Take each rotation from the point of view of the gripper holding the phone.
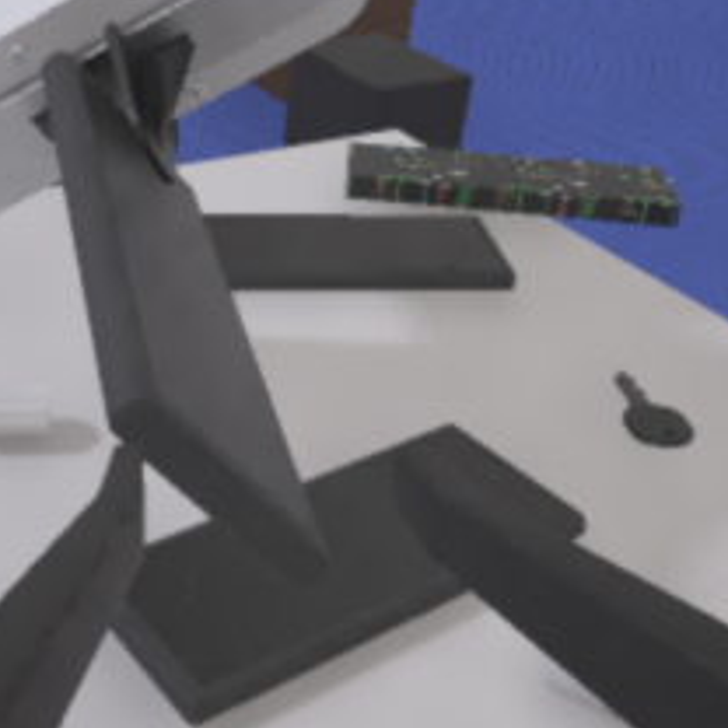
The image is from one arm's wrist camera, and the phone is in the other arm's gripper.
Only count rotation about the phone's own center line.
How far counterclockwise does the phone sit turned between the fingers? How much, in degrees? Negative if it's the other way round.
-9
